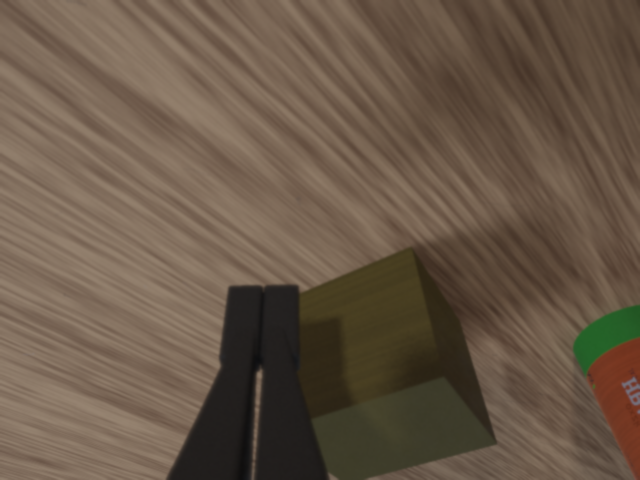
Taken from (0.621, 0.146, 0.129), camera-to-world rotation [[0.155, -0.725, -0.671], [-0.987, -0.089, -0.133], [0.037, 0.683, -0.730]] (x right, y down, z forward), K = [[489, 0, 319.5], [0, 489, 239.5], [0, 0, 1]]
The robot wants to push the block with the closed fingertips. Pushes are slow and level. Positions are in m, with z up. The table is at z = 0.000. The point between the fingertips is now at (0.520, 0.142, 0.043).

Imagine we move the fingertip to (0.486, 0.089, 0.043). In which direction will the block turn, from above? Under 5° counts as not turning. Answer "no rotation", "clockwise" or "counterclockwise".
clockwise

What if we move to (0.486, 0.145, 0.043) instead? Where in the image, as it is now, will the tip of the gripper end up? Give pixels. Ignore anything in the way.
(247, 363)
